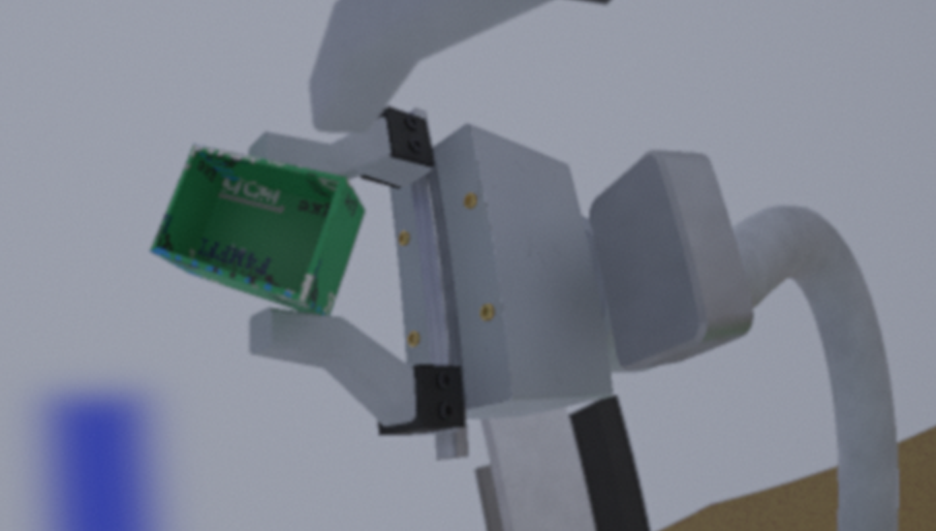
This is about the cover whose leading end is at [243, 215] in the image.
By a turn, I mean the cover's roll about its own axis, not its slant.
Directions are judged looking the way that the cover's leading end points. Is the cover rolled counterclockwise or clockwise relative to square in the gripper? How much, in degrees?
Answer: counterclockwise, 24°
